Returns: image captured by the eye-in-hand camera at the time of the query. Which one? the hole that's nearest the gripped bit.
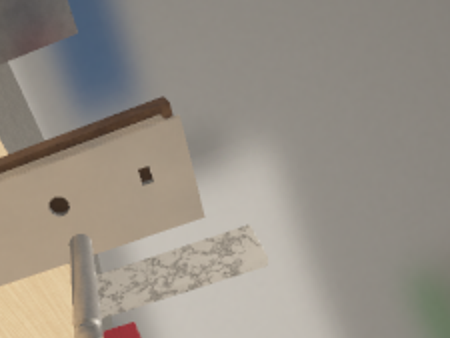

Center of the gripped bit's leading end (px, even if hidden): (80, 242)
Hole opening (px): (59, 206)
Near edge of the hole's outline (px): (59, 196)
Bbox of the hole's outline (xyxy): [48, 196, 69, 216]
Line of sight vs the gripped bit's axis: 31°
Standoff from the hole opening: 2.2 cm
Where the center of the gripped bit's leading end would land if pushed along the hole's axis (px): (80, 215)
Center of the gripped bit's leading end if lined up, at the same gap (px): (56, 232)

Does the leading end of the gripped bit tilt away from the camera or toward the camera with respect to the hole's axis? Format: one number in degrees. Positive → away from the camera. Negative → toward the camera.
-6

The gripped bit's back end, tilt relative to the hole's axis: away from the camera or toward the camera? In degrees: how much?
6° away

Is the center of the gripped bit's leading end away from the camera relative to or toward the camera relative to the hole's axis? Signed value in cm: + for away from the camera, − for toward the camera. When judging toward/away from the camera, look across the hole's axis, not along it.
0.3

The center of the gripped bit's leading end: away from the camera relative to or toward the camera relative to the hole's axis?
Away

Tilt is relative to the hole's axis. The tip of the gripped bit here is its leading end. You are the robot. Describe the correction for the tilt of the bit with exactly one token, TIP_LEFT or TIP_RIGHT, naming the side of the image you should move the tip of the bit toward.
TIP_RIGHT

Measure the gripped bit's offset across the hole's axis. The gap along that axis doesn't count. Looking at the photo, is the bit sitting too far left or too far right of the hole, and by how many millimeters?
Too far right, 7 mm

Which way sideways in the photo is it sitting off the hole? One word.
right
